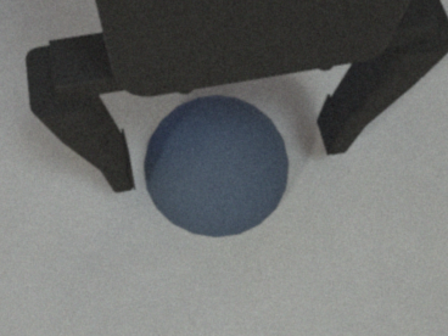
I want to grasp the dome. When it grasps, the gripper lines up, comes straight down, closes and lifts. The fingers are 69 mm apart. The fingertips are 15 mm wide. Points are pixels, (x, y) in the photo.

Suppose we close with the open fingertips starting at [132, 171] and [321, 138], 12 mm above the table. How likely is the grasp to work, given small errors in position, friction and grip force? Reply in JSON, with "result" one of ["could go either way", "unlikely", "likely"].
{"result": "could go either way"}
